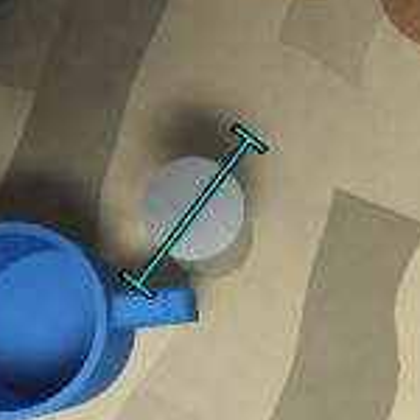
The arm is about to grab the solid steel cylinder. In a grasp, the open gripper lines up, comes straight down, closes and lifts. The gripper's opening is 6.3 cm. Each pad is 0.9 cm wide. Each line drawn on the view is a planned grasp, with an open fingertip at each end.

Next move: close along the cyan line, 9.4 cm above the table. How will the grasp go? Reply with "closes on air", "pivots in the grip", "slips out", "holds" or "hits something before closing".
holds
